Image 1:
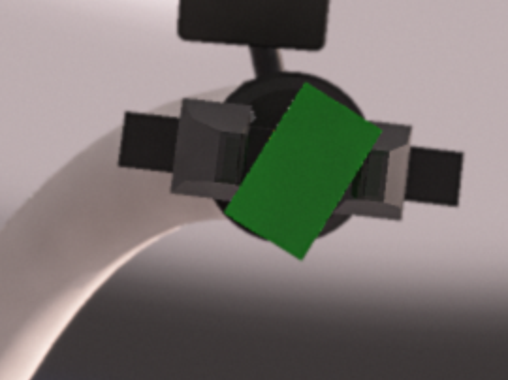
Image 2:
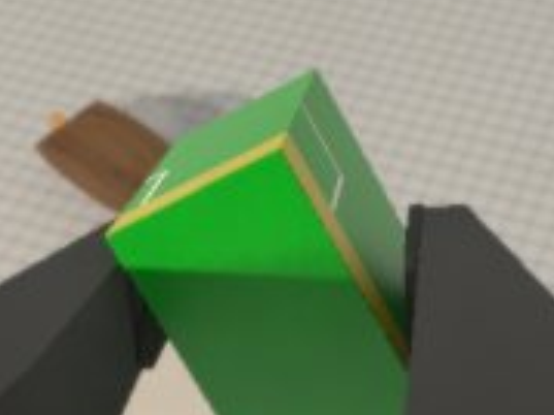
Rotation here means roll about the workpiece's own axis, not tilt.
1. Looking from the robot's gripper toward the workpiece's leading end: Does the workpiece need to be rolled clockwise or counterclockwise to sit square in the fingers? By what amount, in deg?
25.0° clockwise

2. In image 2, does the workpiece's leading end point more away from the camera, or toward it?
Away

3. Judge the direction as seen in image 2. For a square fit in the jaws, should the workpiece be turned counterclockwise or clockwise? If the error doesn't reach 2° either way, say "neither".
Clockwise

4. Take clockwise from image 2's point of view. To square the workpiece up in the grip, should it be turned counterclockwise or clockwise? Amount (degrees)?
25.0° clockwise

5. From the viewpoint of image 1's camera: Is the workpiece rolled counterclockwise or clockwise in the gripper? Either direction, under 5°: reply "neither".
Clockwise
